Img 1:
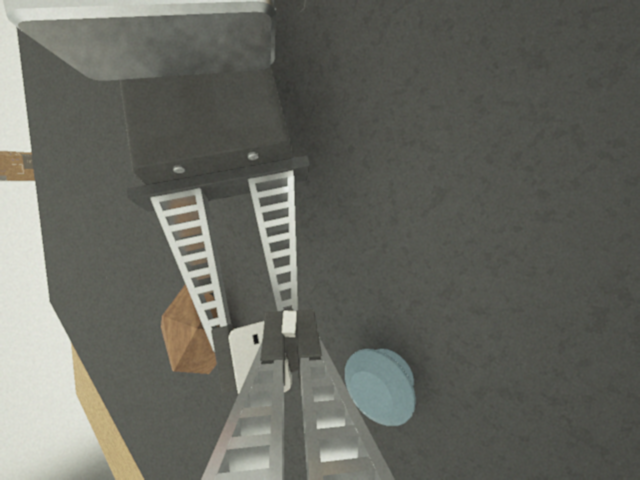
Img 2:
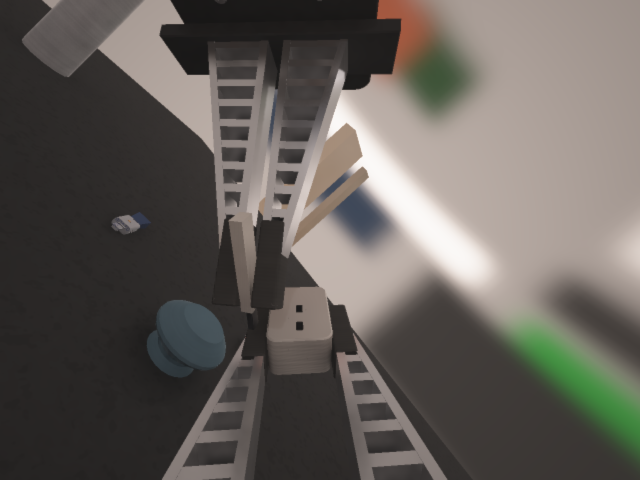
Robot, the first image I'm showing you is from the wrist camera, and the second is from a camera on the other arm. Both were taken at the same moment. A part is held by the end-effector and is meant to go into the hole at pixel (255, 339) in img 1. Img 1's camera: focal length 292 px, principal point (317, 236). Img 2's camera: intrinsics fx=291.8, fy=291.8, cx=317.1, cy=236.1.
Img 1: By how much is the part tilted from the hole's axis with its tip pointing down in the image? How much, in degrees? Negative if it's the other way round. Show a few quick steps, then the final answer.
Tip at (291, 329)
30 mm back along its center line: (289, 324)
If it were straight, that would be at (290, 328)
The difference has a component of 3.9 px up in the image
At about 2.93 px/mm, that's 3.9 / 2.93 = 1.3 mm
Its back end leans asin(1.3 / 30) = 2° that way, so its tip points down in the image
=> +2

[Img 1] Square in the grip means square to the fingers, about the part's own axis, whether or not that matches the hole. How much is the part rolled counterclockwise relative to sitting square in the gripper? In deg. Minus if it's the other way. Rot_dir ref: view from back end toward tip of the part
-6

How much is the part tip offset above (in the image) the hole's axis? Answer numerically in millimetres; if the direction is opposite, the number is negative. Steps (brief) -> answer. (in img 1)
Tip at (291, 329), hole at (255, 339)
Gap along the axis ≈ 0.8 mm
Pushed straight in, it lands at (291, 329)
Its miss has a component of 9.2 px up in the image
Scale that way ≈ 2.34 px/mm
Offset = 9.2 / 2.34 = 3.9 mm
=> +3.9
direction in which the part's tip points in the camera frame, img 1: [-0.07, 0.36, 0.93]
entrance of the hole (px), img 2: (299, 325)
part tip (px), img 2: (253, 325)
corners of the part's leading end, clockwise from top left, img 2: (253, 320), (258, 321), (253, 330), (247, 329)
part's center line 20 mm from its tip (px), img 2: (247, 278)
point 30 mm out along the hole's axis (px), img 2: (298, 250)
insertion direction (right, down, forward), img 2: [-0.01, 0.91, 0.42]
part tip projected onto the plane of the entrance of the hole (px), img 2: (253, 327)
